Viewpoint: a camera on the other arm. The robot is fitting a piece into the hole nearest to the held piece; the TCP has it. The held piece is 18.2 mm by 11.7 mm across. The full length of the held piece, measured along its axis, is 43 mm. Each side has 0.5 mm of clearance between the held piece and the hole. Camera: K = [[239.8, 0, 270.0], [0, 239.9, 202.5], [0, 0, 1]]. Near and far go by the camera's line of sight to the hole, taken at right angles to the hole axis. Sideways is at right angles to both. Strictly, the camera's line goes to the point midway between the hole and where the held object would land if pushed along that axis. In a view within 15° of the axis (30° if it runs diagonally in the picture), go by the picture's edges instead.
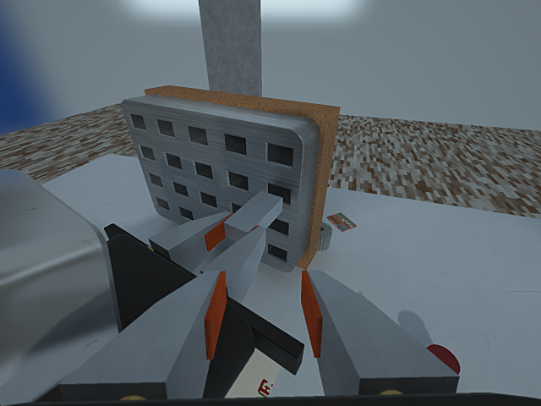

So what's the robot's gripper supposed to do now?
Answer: It's lined up and straight, so slide it straight in.
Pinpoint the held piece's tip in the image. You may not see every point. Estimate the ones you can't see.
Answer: x=271, y=200
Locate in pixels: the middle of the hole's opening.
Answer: x=277, y=194
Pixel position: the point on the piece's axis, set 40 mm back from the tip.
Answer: x=238, y=232
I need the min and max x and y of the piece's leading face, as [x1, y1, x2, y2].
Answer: [260, 190, 283, 211]
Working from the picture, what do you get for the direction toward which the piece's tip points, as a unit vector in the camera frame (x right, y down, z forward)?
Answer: [0.50, -0.49, 0.71]
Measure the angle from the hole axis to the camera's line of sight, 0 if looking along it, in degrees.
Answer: 42°
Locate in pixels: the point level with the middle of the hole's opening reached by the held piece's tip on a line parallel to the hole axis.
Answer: x=277, y=194
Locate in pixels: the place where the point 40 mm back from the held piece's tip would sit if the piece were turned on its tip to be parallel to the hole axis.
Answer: x=239, y=232
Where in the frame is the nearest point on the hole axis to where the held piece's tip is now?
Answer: x=271, y=200
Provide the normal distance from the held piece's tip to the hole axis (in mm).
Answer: 0.3 mm
